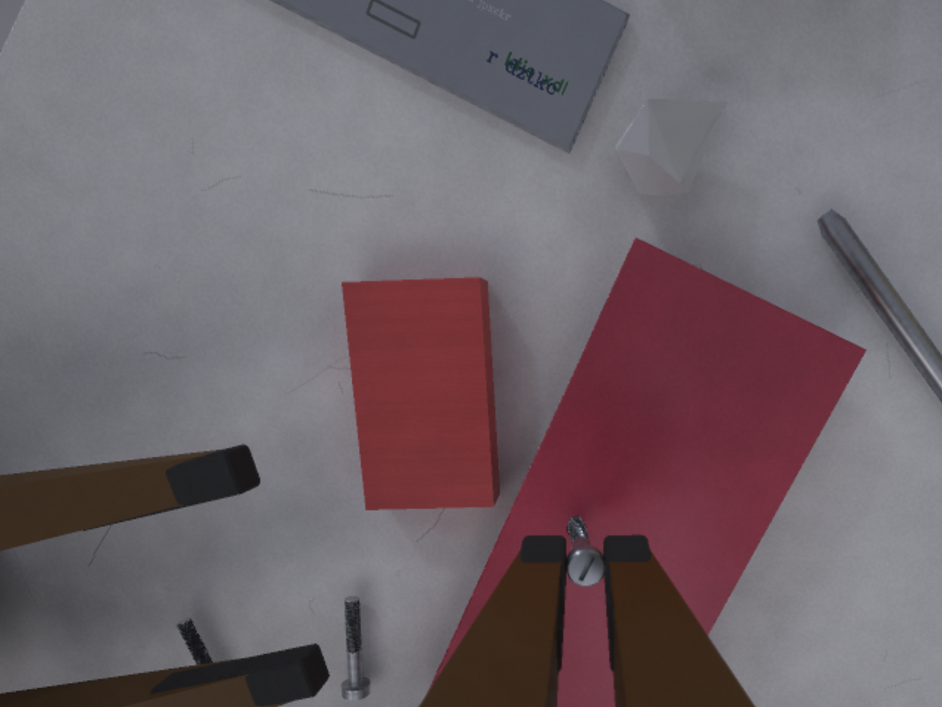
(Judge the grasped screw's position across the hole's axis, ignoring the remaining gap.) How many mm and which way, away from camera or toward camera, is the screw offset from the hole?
1.7 mm toward the camera.
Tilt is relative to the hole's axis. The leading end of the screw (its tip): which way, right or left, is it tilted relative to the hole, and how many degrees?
Left, 5°
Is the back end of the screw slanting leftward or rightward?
It slants rightward.
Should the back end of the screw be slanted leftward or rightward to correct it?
It should be slanted leftward.
